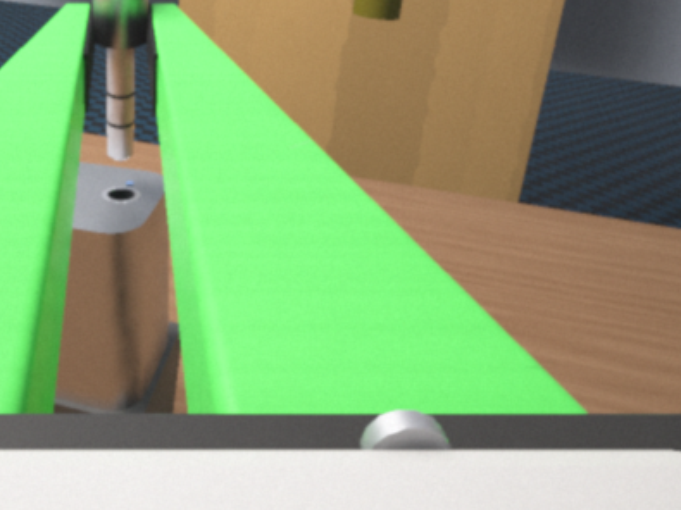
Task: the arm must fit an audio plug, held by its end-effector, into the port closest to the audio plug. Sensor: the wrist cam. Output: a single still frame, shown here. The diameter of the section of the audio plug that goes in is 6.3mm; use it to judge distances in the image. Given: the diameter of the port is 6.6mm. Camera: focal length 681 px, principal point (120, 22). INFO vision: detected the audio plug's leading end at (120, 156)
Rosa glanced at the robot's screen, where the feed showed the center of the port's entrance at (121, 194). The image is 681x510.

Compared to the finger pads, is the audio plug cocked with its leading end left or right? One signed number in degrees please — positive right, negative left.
0
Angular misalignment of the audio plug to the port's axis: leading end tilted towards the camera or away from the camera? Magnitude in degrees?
8° away
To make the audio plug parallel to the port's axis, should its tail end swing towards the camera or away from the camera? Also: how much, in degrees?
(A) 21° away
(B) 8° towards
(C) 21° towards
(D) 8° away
D
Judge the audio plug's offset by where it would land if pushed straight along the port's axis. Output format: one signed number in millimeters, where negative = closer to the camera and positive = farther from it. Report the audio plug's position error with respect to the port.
6
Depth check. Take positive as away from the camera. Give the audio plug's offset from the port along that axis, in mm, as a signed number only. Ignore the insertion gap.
+6
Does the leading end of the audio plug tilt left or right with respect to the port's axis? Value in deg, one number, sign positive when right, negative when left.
0
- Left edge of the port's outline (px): (107, 194)
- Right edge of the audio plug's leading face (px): (129, 155)
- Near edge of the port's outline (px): (121, 200)
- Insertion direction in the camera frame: [0.01, 0.98, 0.18]
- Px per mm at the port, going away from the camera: 1.8
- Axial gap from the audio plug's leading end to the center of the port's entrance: 7 mm
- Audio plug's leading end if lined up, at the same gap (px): (121, 164)
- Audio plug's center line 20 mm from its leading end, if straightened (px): (120, 75)
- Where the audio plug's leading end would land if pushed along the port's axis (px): (120, 184)
